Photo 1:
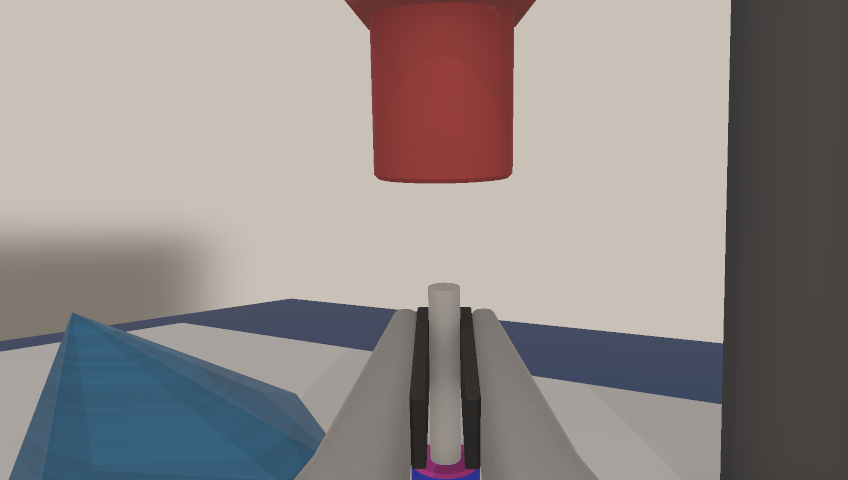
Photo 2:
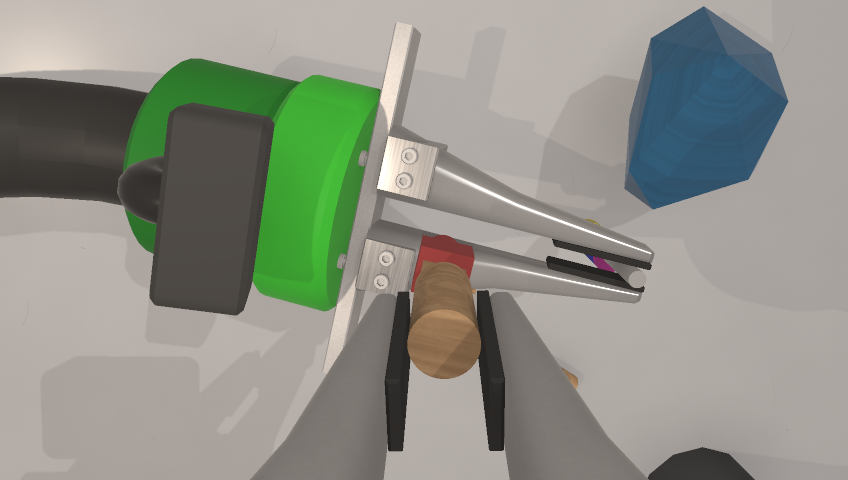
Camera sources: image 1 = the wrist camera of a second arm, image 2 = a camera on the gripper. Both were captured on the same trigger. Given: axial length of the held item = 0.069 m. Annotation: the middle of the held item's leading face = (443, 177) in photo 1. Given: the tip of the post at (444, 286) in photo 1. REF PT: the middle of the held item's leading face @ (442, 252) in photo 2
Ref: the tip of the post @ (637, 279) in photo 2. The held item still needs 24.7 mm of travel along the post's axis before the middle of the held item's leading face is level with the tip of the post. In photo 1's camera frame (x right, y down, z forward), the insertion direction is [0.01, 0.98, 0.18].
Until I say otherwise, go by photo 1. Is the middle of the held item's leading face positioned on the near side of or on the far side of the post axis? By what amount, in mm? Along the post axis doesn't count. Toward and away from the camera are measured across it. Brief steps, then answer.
Photo 1: leading end at (443, 177), post at (444, 286)
Photo 2: leading end at (442, 252), post at (637, 279)
Let g be the gap along the axis, d the offset away from photo 1's camera, and s the offset to the right in photo 1
s ≈ 0.0 mm
In photo 1 it looks 7.9 mm out along the axis: 0.97 g + 0.25 d = 7.9
In photo 2 it looks -41.8 mm out along the axis: 0.38 g + 0.82 d + 0.43 s = -41.8
Solving: g = 24.2 mm, d = -62.2 mm
Answer: Near side, 62.2 mm
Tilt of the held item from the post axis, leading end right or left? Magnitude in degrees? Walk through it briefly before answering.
Leading end at (443, 177)
10 mm back along its center line: (441, 33)
If it were straight, that would be at (441, 33)
The difference has a component of 0.1 px left
At about 14.4 px/mm, that's 0.1 / 14.4 = 0.0 mm
Its tail end leans asin(0.0 / 10) = 0° that way
Answer: 0 degrees
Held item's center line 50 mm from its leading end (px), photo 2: (443, 308)
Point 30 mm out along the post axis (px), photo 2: (671, 309)
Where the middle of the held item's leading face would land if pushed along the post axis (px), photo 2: (441, 234)
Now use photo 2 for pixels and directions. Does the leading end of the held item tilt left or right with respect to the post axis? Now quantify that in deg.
0 degrees
